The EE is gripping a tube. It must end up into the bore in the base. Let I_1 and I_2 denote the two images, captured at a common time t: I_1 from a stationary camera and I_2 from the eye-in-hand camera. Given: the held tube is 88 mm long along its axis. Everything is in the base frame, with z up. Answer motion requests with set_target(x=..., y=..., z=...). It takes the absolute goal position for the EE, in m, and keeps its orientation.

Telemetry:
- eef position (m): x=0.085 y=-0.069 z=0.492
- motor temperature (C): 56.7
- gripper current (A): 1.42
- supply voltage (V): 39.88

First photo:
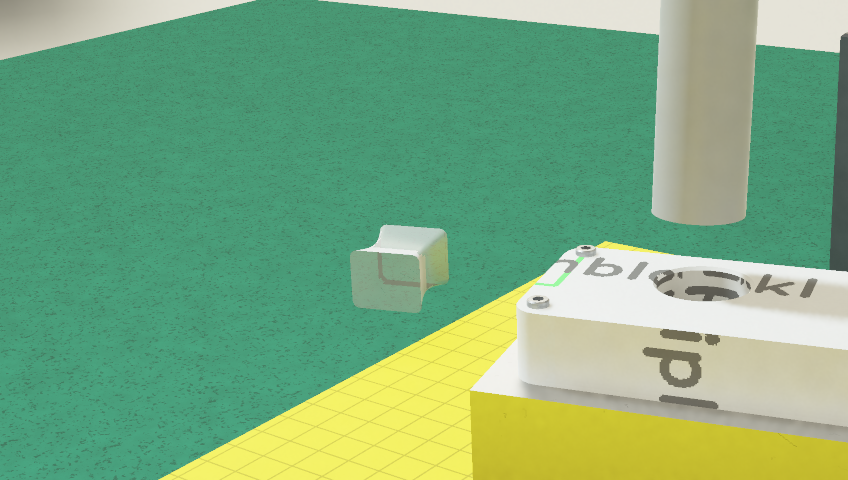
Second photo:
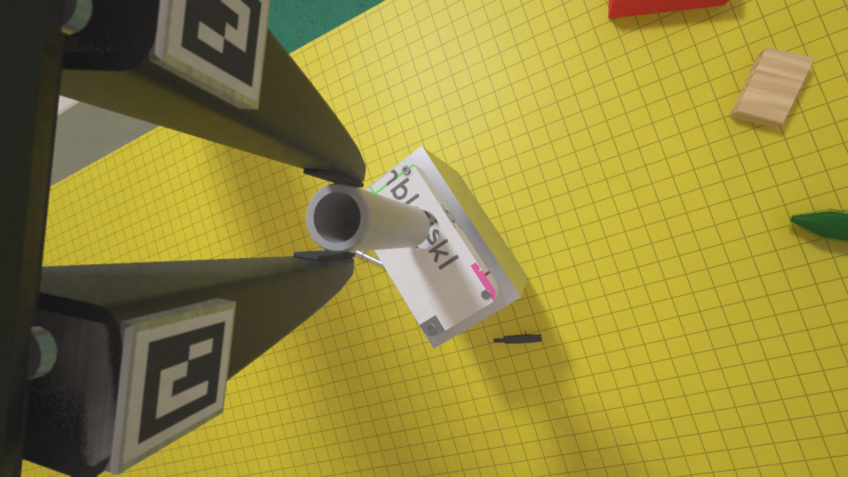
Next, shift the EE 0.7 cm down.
set_target(x=0.085, y=-0.069, z=0.485)
